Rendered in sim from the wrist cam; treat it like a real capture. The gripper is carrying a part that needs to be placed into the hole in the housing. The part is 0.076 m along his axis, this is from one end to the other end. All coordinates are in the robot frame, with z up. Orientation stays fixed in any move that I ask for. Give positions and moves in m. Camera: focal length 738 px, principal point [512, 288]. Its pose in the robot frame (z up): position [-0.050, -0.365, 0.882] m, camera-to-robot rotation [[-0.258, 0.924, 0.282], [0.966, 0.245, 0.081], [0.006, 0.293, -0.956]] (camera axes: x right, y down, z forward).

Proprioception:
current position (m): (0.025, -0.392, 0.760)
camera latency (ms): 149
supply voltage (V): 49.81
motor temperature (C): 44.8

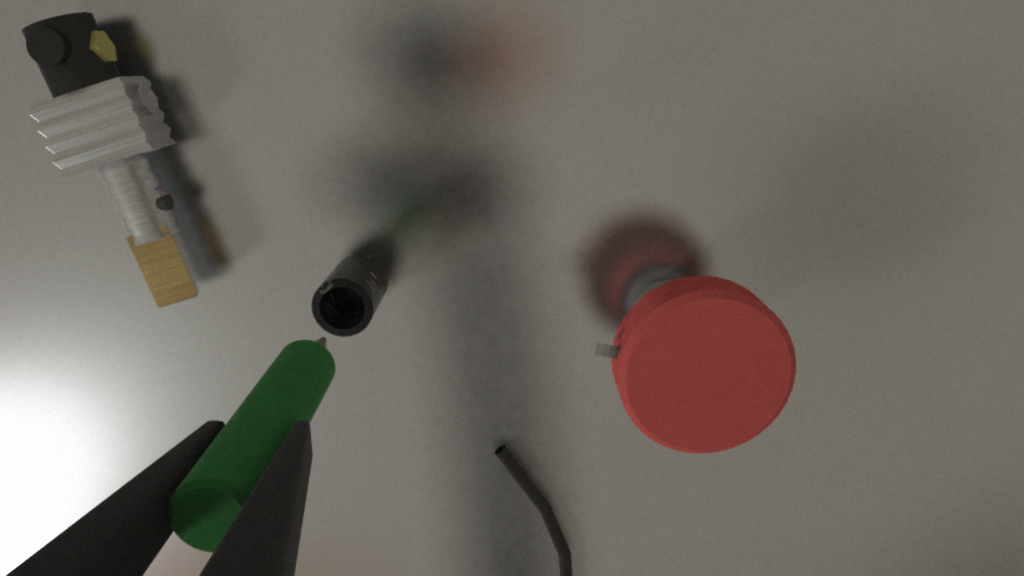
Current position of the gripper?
(0.025, -0.392, 0.760)
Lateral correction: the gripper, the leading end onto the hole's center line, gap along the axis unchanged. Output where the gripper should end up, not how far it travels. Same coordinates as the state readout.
(0.024, -0.392, 0.760)
